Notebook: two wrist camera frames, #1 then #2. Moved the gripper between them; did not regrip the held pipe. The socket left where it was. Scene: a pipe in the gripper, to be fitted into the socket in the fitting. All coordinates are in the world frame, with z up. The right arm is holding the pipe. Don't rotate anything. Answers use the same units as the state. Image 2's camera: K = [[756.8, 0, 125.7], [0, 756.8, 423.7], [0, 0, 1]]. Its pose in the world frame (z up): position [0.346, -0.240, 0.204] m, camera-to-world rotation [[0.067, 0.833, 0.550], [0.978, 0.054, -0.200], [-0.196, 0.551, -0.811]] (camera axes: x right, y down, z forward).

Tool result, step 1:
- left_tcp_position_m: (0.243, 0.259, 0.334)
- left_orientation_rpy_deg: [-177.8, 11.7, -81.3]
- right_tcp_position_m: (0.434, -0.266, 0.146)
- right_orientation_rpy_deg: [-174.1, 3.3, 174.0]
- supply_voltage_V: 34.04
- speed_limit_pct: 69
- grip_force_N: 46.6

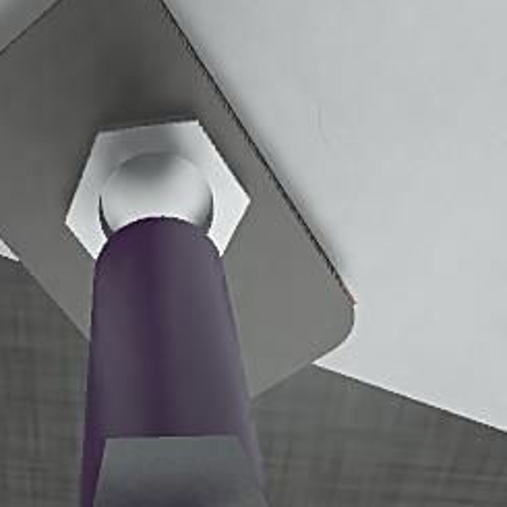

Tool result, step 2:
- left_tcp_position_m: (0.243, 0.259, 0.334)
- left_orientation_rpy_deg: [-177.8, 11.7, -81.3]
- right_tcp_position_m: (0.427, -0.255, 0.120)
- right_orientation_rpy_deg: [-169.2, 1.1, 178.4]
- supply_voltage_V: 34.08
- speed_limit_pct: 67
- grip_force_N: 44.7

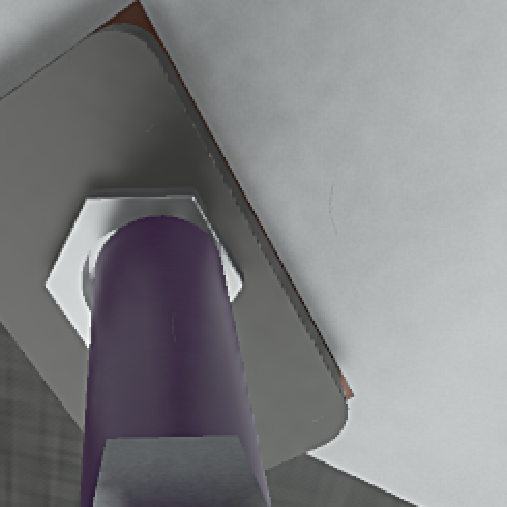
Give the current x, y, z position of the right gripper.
(0.427, -0.255, 0.120)
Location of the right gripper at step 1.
(0.434, -0.266, 0.146)
